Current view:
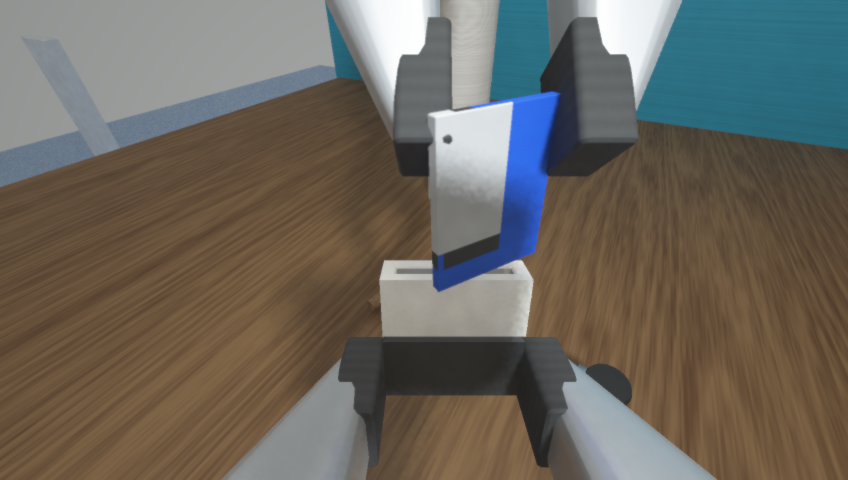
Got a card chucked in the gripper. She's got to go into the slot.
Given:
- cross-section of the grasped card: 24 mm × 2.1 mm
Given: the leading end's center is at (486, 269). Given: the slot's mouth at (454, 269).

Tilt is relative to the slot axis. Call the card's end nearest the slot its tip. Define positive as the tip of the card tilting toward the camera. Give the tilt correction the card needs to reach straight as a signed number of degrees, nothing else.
11.0
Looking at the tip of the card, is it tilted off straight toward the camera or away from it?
Away
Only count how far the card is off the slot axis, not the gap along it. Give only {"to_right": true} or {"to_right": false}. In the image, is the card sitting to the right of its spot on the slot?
{"to_right": true}
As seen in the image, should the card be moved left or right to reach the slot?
Left
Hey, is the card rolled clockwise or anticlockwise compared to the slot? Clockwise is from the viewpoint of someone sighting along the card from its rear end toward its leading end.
Anticlockwise
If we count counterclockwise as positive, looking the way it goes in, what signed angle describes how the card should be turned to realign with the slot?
-29.0°
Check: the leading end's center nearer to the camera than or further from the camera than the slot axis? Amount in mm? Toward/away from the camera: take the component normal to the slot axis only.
2.1 mm nearer
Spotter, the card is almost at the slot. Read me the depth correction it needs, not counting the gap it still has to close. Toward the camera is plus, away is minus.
-2.1 mm
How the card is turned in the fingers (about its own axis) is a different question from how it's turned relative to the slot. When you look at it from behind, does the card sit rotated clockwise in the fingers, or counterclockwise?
counterclockwise
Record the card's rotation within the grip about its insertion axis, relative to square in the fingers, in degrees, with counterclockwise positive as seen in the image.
+29.2°
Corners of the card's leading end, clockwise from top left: (432, 286), (527, 248), (534, 253), (438, 293)
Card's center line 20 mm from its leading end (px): (493, 176)
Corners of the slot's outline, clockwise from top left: (397, 266), (511, 266), (514, 272), (396, 272)
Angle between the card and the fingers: 41.6 deg
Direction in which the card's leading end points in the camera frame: [0.04, 0.83, 0.55]
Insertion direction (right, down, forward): [0.00, 0.92, 0.38]
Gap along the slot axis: 1.7 mm
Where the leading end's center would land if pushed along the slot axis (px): (486, 276)
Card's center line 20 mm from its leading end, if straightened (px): (494, 170)
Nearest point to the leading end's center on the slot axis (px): (455, 262)
